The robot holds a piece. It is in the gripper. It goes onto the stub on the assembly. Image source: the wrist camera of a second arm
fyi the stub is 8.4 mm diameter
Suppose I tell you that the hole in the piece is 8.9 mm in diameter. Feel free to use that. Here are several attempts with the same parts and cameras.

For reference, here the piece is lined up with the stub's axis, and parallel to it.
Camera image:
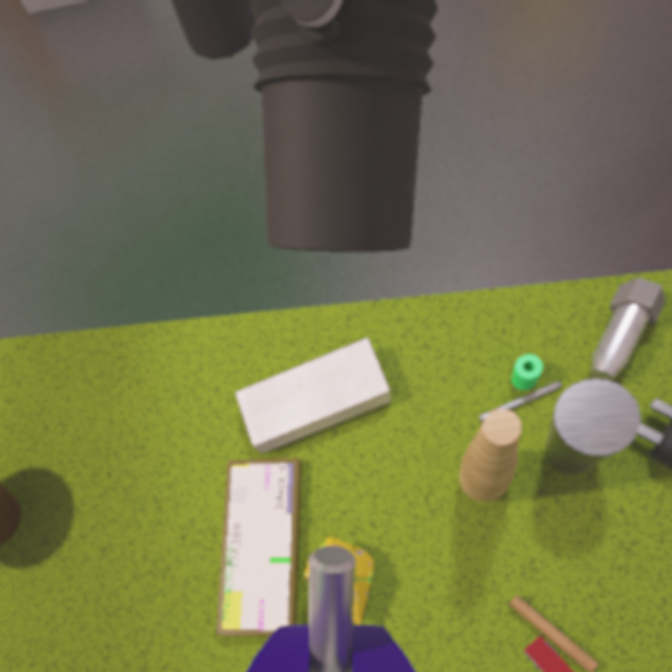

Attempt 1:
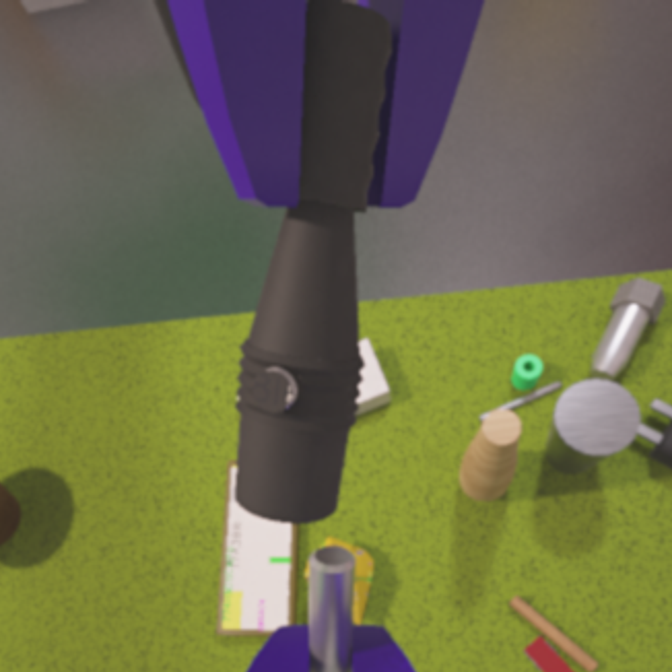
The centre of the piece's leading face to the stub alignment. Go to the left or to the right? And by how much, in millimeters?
right, 8.6 mm

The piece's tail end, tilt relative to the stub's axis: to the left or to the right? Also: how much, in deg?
right, 7°

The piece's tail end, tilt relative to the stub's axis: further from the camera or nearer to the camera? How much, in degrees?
further, 4°

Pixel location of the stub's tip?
(332, 555)

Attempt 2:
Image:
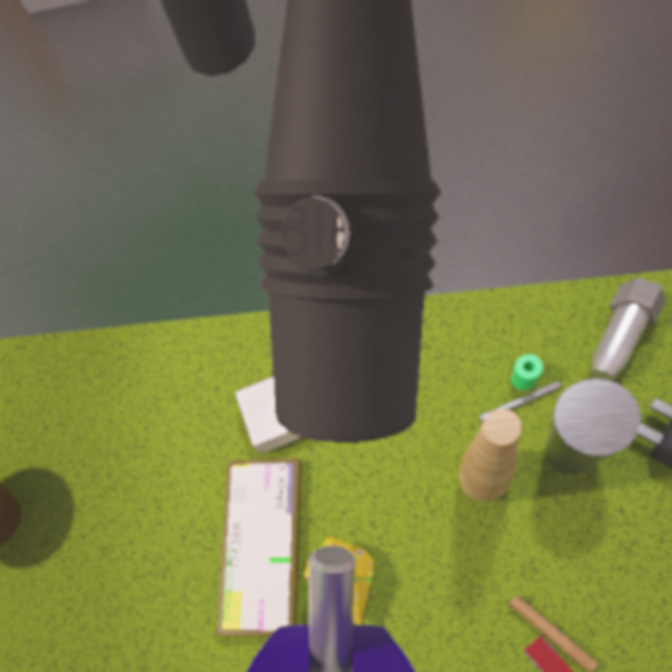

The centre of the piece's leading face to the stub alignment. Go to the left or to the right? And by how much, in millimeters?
left, 1.5 mm

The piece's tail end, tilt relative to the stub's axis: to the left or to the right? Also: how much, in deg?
left, 1°

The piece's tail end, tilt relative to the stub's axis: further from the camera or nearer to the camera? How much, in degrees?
nearer, 1°

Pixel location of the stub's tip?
(332, 555)

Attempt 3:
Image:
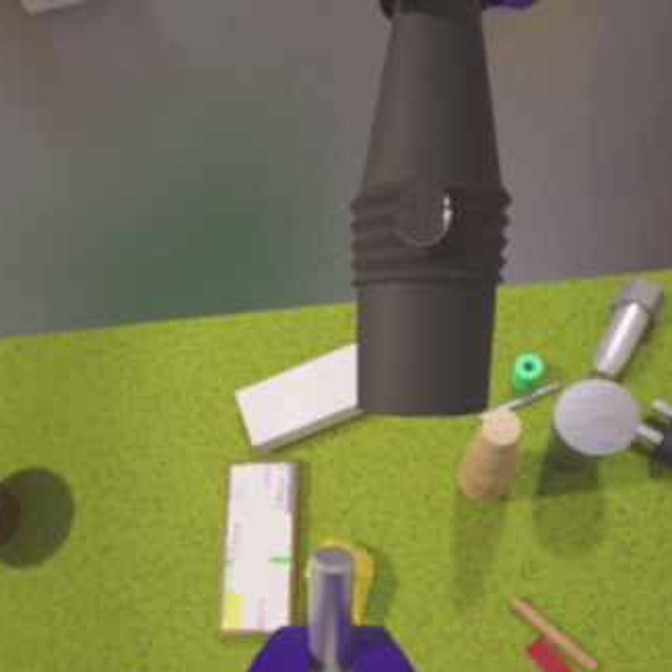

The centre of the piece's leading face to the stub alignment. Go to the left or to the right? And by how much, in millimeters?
left, 13.0 mm

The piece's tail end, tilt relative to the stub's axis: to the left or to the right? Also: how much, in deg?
left, 2°

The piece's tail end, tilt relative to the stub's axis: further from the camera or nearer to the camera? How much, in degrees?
further, 11°

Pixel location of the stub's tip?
(332, 555)

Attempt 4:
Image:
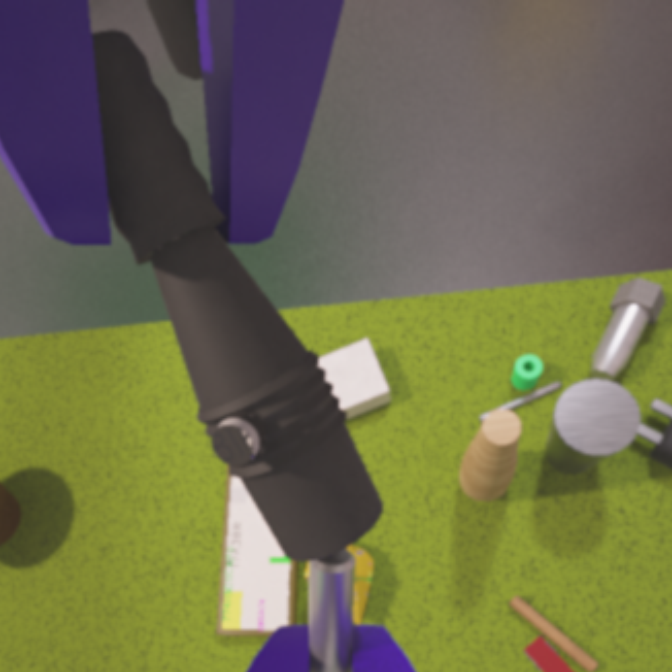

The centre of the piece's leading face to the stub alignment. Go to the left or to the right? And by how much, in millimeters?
right, 0.1 mm

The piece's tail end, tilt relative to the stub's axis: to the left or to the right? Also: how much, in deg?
left, 26°

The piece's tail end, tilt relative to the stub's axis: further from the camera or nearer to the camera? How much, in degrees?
further, 4°

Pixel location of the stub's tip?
(332, 555)

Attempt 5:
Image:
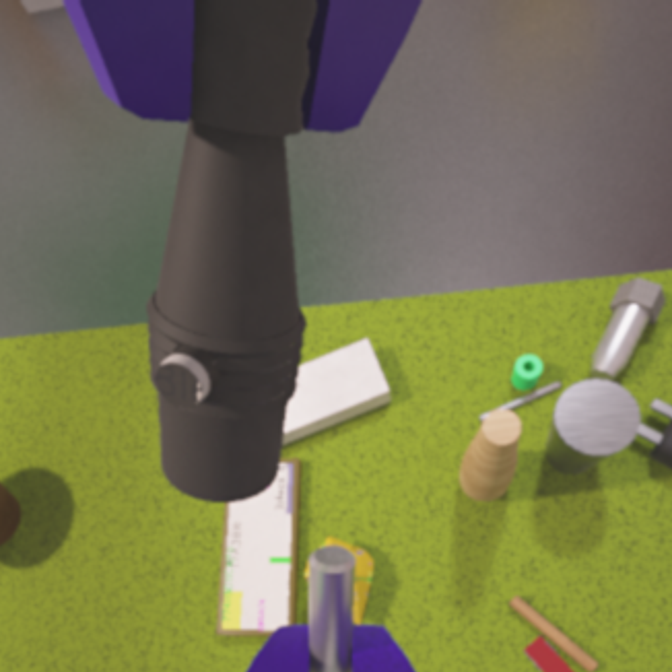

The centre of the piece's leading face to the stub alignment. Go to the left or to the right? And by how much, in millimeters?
right, 18.8 mm

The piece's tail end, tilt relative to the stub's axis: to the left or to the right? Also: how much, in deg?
right, 7°

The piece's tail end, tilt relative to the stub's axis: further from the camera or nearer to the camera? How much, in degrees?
nearer, 16°

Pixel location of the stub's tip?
(332, 555)

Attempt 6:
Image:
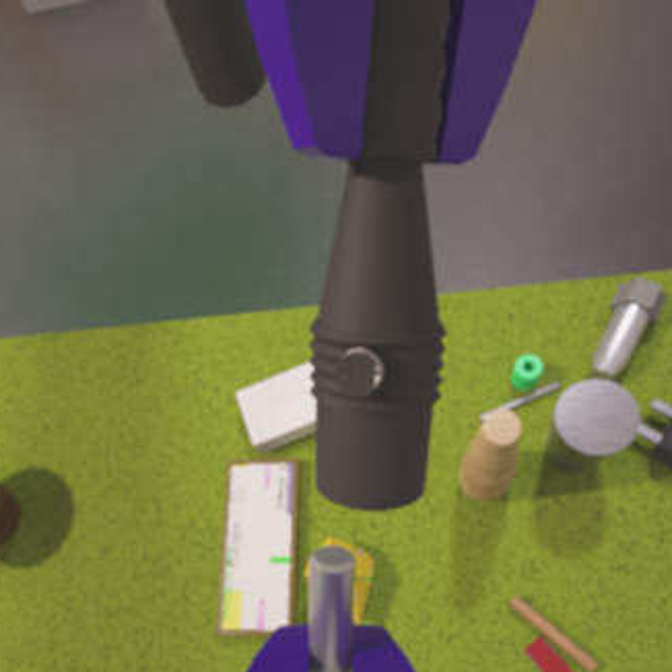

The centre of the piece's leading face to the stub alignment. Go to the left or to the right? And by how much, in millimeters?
left, 6.3 mm

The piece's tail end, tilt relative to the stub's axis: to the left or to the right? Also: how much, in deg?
0°

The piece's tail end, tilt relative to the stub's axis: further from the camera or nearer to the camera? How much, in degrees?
further, 1°

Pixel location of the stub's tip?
(332, 555)

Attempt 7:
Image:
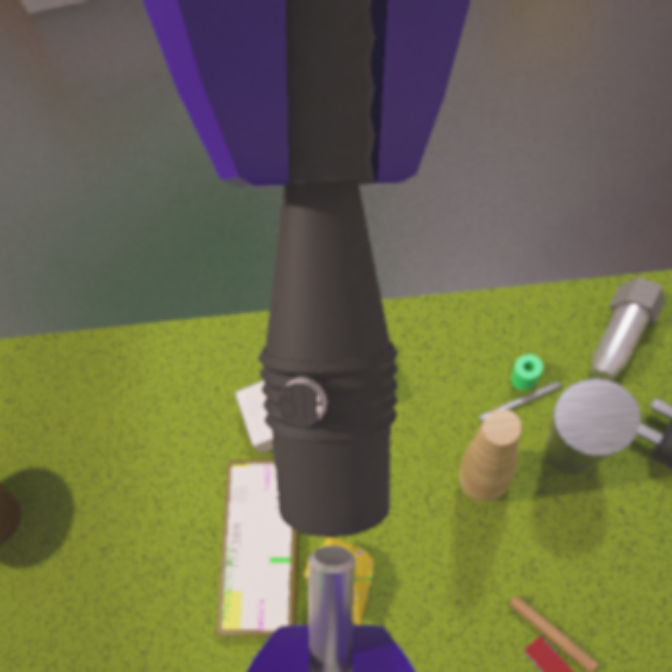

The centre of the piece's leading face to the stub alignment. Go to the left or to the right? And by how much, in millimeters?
left, 0.1 mm

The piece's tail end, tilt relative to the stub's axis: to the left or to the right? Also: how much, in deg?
left, 3°

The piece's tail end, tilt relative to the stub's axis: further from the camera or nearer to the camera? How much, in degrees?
further, 1°

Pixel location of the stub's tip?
(332, 555)
